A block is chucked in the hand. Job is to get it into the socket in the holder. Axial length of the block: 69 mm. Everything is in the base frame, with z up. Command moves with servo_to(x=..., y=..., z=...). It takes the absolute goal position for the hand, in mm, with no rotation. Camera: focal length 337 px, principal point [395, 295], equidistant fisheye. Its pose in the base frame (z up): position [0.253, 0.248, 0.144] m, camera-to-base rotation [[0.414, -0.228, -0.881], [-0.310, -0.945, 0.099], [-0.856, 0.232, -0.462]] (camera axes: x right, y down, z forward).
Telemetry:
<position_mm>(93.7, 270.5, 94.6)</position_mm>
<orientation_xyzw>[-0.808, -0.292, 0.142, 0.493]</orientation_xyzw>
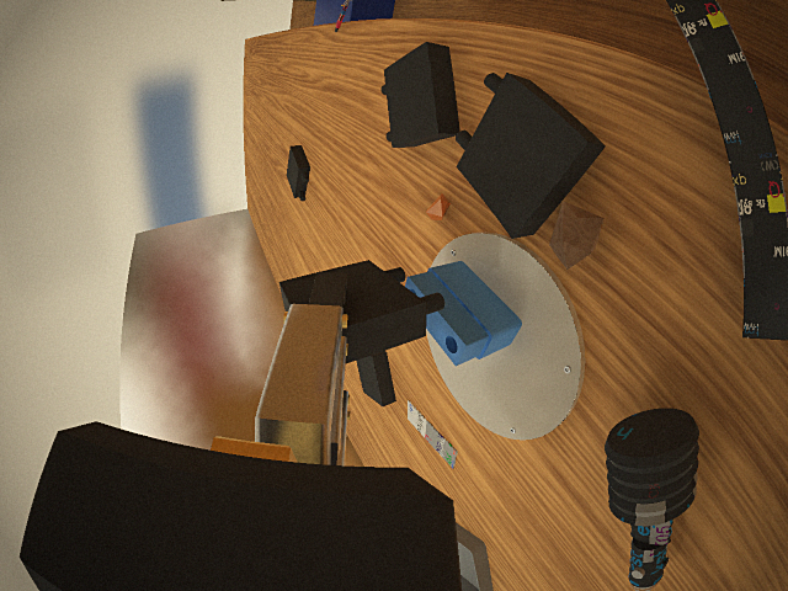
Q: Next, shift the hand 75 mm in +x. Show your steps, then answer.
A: Now at (93.7, 270.5, 94.6)
Move by (75.0, 0.0, 0.0)
x: 93.7 + 75.0 = 168.7
y: 270.5 + 0.0 = 270.5
z: 94.6 + 0.0 = 94.6
So: servo_to(x=168.7, y=270.5, z=94.6)
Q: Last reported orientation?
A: [-0.808, -0.292, 0.142, 0.493]
